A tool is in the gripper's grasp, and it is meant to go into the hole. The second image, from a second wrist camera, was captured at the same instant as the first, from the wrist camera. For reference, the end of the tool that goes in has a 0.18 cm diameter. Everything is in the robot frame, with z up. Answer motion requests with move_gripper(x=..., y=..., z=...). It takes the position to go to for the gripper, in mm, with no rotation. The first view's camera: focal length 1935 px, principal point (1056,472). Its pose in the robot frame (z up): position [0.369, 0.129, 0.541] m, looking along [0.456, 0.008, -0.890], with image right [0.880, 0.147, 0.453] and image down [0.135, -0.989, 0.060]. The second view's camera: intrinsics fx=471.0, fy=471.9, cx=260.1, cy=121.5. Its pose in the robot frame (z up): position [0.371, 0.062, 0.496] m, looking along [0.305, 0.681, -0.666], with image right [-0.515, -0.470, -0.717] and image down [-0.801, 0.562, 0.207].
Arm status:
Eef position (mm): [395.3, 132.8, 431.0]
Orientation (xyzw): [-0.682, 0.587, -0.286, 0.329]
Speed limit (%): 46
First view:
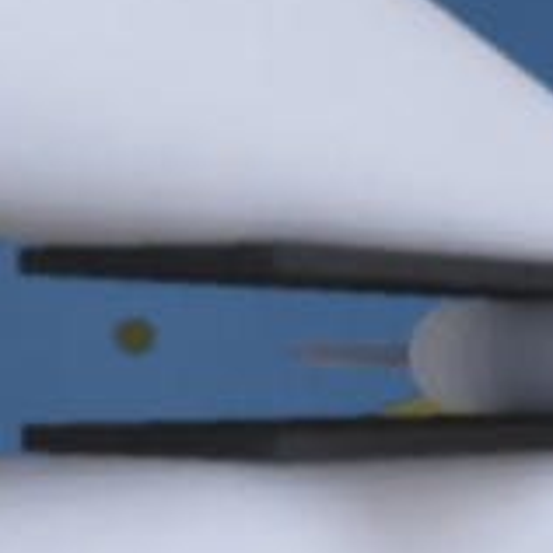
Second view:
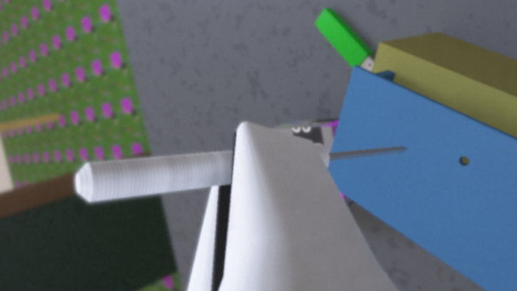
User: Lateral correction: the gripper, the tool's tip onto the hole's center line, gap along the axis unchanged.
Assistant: move_gripper(x=385.3, y=132.4, z=431.0)
